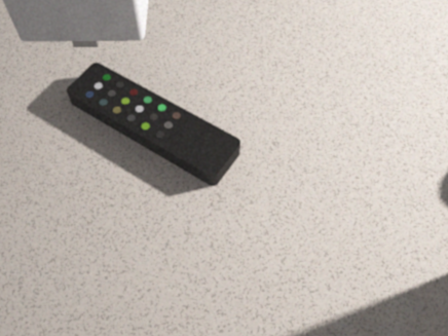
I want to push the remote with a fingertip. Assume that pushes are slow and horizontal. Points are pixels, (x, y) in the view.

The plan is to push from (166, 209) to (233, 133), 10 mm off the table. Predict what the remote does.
It slides, and turns counterclockwise by about 30° (seen from above).
